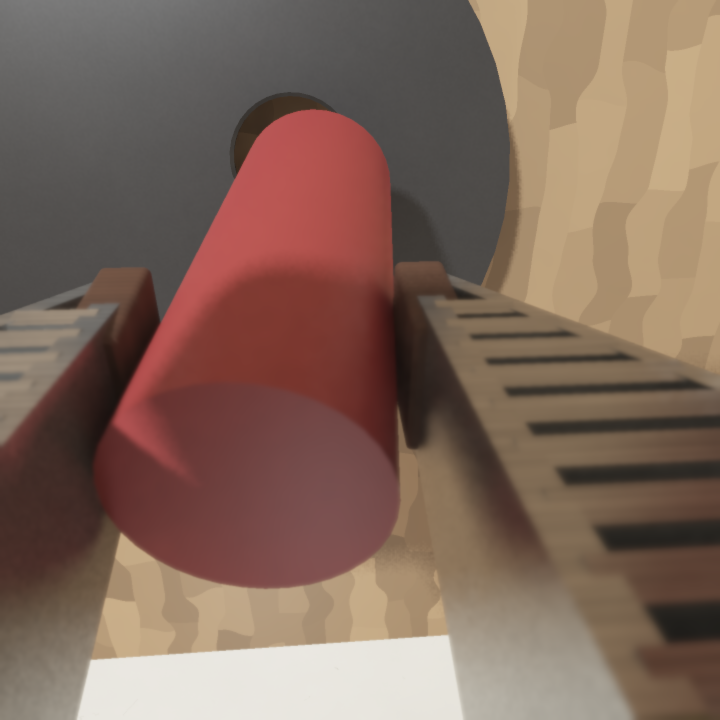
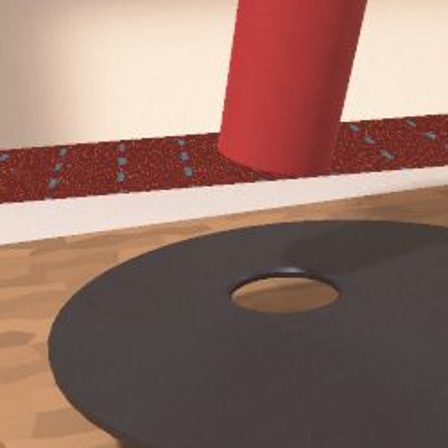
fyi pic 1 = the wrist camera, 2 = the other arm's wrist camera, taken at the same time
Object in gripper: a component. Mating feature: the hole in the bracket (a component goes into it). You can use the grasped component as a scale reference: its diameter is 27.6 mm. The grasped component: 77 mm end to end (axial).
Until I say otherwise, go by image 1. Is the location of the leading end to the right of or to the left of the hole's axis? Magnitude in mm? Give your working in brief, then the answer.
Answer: Leading end at [317, 185], hole at [293, 160]
Gap along the axis ≈ 32.6 mm
Pushed straight in, it lands at [315, 158]
Its miss has a component of 21.7 px right
Scale that way ≈ 4.26 px/mm
Offset = 21.7 / 4.26 = 5.1 mm
Final answer: Right, 5.1 mm
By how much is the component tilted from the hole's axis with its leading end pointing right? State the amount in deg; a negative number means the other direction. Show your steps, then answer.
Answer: Leading end at [317, 185]
50 mm back along its center line: [284, 334]
If it were straight, that would be at [324, 267]
The difference has a component of 43.1 px left
At about 8.27 px/mm, that's 43.1 / 8.27 = 5.2 mm
Its back end leans asin(5.2 / 50) = 6° that way, so its leading end points right
Final answer: +6
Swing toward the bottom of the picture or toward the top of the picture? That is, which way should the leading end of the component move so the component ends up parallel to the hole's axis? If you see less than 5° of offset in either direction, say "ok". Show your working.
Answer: Leading end at [317, 185]
50 mm back along its center line: [284, 334]
If it were straight, that would be at [324, 267]
The difference has a component of 69.0 px toward the bottom of the picture
At about 7.72 px/mm, that's 69.0 / 7.72 = 8.9 mm
Its back end leans asin(8.9 / 50) = 10° that way, so its leading end points toward the top of the picture
Final answer: Down
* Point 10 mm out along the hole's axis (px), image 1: [292, 167]
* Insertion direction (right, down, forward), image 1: [-0.08, -0.44, 0.89]
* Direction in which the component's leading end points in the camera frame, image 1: [0.03, -0.60, 0.80]
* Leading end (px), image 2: [274, 154]
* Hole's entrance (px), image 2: [284, 288]
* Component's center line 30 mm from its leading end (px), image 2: [299, 18]
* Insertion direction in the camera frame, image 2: [0.06, 0.85, 0.52]
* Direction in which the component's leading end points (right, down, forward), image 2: [-0.14, 0.81, 0.56]
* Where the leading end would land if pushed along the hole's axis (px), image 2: [276, 282]
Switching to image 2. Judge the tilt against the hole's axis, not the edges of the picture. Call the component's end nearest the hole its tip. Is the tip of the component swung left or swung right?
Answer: It's swung left.
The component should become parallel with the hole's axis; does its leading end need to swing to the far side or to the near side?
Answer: Near side
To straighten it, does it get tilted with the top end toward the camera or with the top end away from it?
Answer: Top away
